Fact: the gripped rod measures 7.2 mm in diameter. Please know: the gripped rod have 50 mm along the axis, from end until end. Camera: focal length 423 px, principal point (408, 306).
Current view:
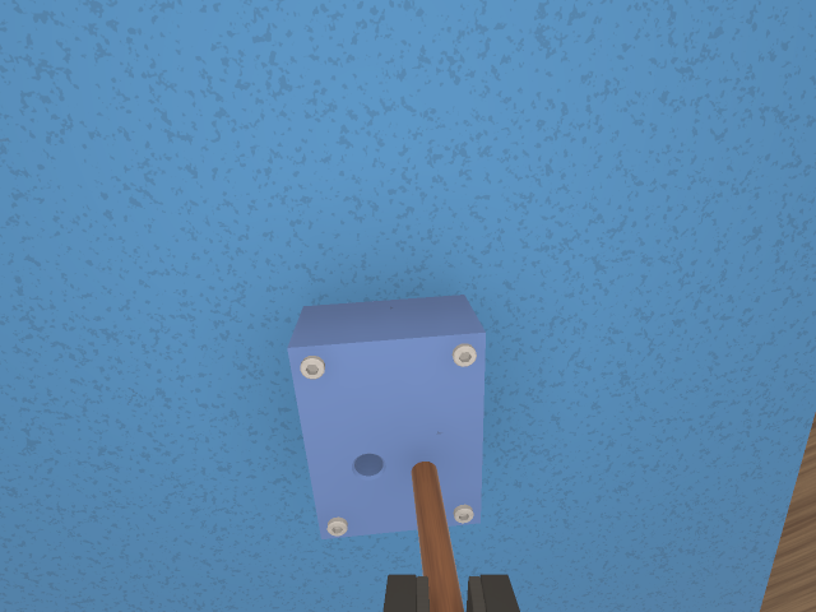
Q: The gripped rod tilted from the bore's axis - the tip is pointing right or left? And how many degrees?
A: 0°
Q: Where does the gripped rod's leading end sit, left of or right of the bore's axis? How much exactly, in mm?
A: 15.1 mm right
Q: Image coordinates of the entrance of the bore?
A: (368, 467)
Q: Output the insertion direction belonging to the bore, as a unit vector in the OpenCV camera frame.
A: [-0.08, -0.38, 0.92]
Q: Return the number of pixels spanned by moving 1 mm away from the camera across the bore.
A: 2.8
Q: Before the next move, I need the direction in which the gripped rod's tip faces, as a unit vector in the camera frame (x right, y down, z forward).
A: [-0.08, -0.38, 0.92]
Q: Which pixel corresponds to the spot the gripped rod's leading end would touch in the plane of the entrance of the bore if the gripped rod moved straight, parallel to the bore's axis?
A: (422, 462)
